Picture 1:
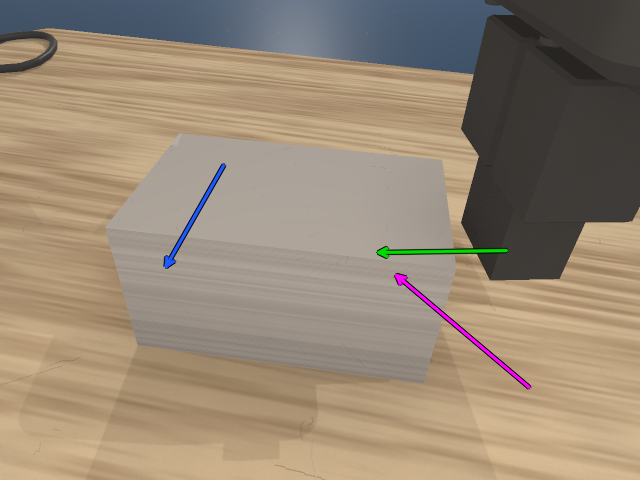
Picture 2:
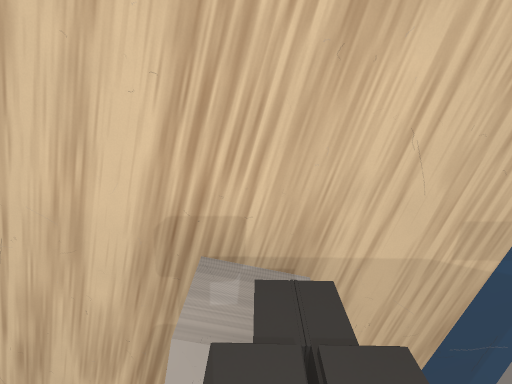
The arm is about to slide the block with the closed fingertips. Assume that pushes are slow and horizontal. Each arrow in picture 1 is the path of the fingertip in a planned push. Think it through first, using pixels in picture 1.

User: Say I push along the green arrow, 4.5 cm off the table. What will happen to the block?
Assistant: Center of mass: (293, 250)
Path: (506, 250) to (378, 252)
Looking along the push, its line passes 2.4 cm left of the center of mass.
Pushing on the left turns it clockwise.
Answer: It slides, and turns clockwise by about 5° (seen from above).
